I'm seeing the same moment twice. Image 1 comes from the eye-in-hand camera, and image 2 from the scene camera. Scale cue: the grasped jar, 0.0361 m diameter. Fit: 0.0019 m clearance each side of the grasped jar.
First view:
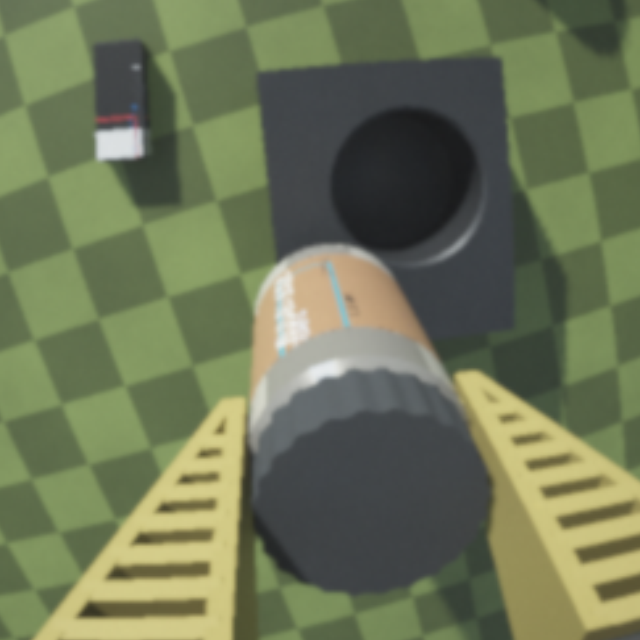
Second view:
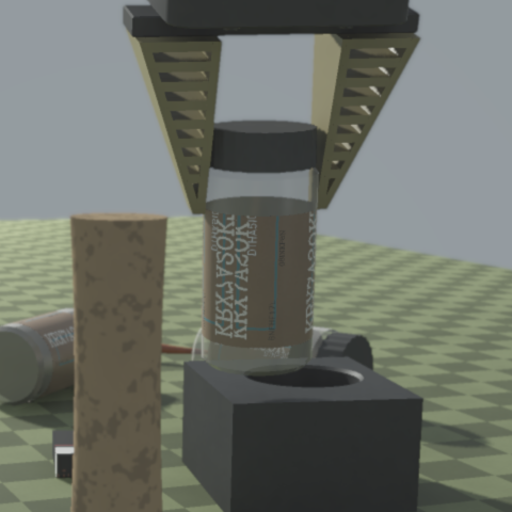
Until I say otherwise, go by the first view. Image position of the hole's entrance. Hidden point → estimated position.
(411, 187)
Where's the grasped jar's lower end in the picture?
(329, 313)
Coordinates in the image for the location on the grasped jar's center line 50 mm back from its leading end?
(353, 418)
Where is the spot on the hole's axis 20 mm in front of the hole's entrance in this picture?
(431, 194)
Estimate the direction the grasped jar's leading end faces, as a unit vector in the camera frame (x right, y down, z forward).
[-0.03, -0.37, 0.93]
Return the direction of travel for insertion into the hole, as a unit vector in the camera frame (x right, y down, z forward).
[-0.05, -0.27, 0.96]
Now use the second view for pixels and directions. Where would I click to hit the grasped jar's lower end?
(256, 361)
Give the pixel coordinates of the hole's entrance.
(303, 375)
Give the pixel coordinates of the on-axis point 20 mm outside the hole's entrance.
(305, 319)
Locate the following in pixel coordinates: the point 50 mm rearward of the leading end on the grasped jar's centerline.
(259, 210)
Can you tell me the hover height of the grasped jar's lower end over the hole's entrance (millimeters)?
10.9 mm
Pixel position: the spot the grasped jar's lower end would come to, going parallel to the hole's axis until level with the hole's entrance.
(255, 393)
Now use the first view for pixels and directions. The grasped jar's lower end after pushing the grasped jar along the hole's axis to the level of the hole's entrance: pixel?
(324, 302)
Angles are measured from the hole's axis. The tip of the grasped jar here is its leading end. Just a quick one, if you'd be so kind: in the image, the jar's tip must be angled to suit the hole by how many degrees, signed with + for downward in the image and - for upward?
+6.1°
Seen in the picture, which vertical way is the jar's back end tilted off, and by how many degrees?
Down, 6.1°
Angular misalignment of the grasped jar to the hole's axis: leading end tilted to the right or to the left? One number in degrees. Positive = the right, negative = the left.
1.3
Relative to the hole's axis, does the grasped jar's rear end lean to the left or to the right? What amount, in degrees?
left, 1.3°
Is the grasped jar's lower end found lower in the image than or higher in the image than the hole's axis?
lower
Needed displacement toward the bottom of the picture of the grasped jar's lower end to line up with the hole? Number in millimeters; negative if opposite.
-30.3
